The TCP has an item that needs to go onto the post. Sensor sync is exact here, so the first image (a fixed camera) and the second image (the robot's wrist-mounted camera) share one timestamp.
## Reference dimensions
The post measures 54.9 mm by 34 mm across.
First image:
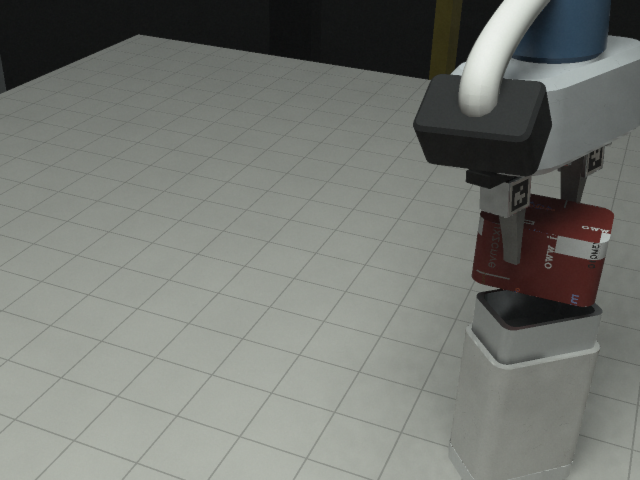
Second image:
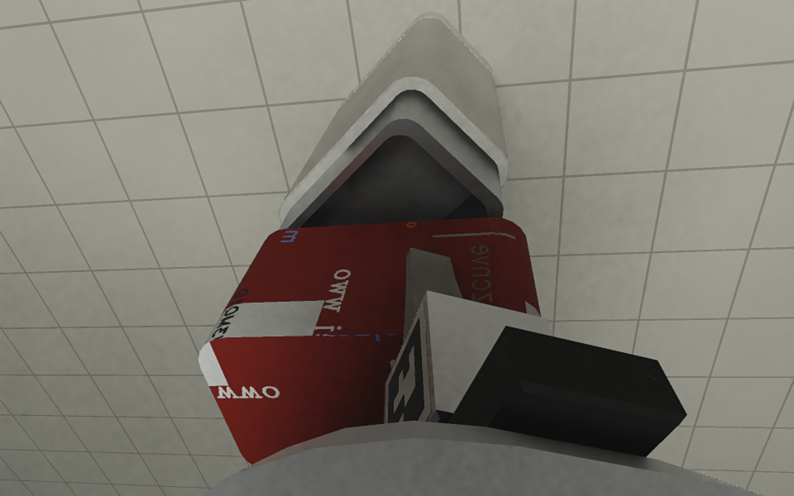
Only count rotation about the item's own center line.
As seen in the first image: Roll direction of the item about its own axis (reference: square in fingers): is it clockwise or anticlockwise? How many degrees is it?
24° anticlockwise
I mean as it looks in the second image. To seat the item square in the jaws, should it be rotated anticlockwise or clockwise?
Clockwise
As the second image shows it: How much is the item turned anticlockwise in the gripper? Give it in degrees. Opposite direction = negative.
+24
